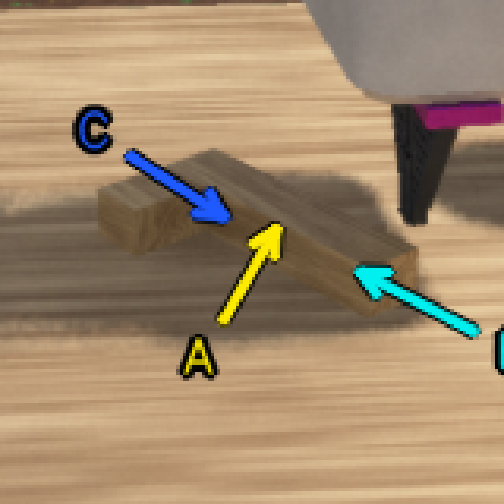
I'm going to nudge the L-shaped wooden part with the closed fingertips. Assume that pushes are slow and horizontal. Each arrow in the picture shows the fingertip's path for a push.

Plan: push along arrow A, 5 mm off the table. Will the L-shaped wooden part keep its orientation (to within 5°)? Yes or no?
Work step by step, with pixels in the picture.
The push goes from [223, 320] to [276, 228].
In the picture, it goes mostly up.
The center of mass is at [254, 223]. Projected to the push's height, it's at [254, 230].
The push's line passes right of the center of mass.
Pushing up, right of the center of mass, turns it counterclockwise.
Answer: No
